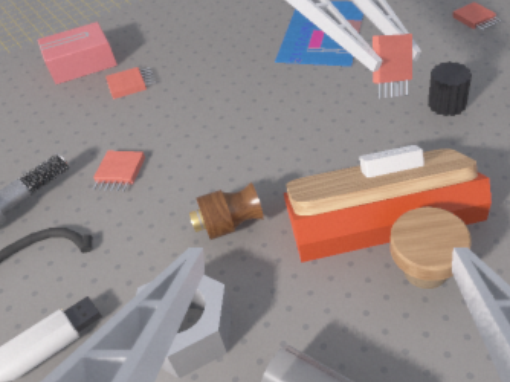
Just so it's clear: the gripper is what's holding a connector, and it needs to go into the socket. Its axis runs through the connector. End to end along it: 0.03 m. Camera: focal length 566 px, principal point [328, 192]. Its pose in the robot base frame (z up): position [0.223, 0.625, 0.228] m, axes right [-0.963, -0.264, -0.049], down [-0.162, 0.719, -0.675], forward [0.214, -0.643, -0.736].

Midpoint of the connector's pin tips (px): [393, 96]
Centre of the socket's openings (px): [390, 152]
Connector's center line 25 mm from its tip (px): [392, 45]
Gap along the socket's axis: 28.6 mm
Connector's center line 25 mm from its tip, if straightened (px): [386, 46]
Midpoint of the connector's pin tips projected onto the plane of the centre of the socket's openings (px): [400, 151]
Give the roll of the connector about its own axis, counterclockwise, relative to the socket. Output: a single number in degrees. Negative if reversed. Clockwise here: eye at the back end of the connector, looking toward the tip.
+26
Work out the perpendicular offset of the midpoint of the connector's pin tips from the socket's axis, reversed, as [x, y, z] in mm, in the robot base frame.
[4.9, 1.9, -0.4]
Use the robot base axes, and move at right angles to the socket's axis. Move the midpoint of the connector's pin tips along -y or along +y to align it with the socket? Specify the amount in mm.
Hard to tell from this view: somewhere between 5.0 mm -y and 5.0 mm +y. A closer look or another angle would help.
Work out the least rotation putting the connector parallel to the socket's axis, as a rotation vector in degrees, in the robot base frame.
[-3, 6, 4]
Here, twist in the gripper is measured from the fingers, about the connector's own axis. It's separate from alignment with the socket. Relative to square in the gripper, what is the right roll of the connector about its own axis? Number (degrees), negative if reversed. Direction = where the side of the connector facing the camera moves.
0
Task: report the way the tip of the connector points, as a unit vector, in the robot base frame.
[-0.14, 0.50, -0.86]
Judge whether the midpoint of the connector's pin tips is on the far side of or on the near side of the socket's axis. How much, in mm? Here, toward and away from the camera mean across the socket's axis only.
Can't tell exactly from this view: somewhere between 5.0 mm to the near side and 9.0 mm to the far side. I'd look again from closer, or from another side.
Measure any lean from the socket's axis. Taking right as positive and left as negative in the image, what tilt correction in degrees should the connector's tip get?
7°
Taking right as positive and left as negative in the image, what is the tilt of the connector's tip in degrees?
-7°
